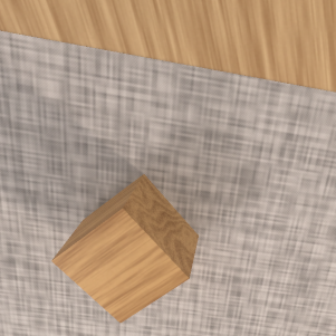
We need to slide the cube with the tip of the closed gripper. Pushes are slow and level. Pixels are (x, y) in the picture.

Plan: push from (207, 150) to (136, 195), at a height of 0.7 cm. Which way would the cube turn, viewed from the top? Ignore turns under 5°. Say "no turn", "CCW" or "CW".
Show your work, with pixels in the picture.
In the picture, it goes mostly left.
The center of mass is at (132, 247). Projected to the push's height, it's at (139, 233).
The push's line passes above the center of mass.
Pushing left, above the center of mass, turns it counterclockwise.
Answer: CCW
